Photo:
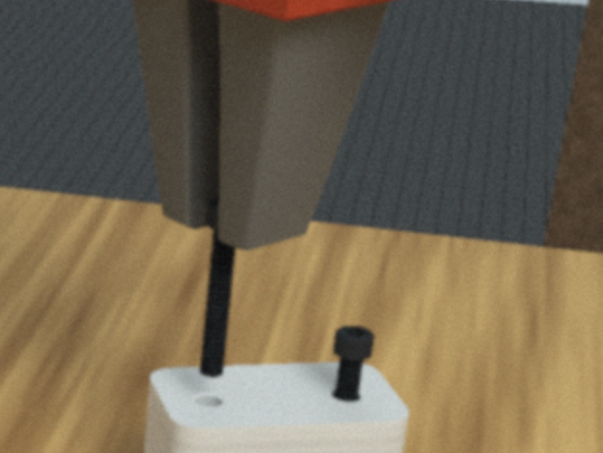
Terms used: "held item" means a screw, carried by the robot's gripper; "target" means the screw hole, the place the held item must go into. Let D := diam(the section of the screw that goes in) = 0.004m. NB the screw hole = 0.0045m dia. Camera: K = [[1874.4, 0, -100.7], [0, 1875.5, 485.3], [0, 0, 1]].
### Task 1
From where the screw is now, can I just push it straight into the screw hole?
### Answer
Yes. It's lined up and straight, so slide it straight in.
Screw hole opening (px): (208, 400)
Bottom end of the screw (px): (211, 372)
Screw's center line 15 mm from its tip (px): (219, 285)
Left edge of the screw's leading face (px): (199, 371)
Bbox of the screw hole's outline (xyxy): [194, 393, 222, 406]
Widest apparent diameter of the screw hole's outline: 28 px
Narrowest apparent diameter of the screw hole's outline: 12 px
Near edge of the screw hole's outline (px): (208, 405)
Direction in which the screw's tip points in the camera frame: [-0.01, 0.88, 0.47]

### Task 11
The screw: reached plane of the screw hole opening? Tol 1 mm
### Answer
No
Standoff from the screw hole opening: 4.8 mm
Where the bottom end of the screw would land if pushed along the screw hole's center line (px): (208, 400)
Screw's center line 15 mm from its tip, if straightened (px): (219, 285)
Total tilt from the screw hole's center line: 0 degrees
